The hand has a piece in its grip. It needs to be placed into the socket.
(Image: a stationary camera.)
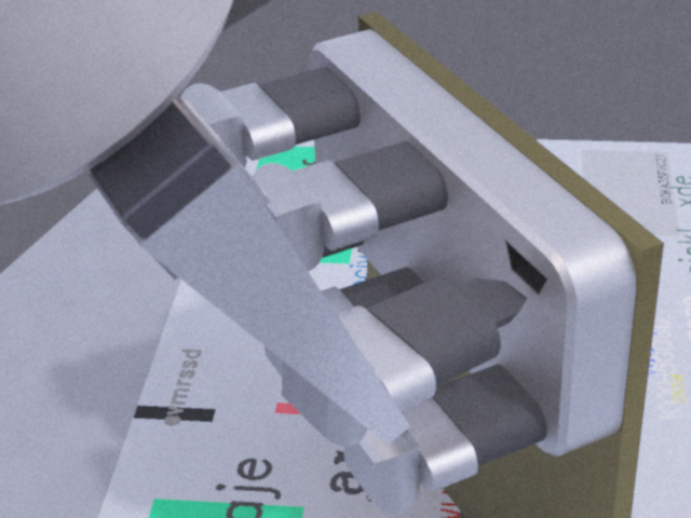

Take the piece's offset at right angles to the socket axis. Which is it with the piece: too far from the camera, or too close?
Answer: Too far from the camera, 5 mm.
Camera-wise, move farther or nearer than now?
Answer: Nearer
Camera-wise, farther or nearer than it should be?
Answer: Farther
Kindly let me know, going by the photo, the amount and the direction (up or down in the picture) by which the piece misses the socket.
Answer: Down, 5 mm
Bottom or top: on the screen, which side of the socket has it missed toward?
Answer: bottom
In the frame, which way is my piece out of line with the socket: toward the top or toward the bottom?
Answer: bottom
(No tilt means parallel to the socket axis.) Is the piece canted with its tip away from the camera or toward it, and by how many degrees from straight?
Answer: Tip away from the camera, 11°
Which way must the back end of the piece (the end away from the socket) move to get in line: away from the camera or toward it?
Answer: Away from the camera
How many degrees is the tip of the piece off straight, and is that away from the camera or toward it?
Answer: 11°, away from the camera
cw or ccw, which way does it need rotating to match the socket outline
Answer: ccw
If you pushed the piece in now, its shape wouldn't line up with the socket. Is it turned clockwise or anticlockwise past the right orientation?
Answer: It's turned clockwise past it.
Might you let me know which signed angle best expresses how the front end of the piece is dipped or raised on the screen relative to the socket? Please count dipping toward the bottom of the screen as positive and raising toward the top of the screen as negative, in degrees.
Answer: -4°
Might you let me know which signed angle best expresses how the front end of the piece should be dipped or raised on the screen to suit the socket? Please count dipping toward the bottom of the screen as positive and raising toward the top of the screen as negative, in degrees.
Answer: +4°
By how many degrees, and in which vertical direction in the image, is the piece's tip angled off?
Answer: 4° up
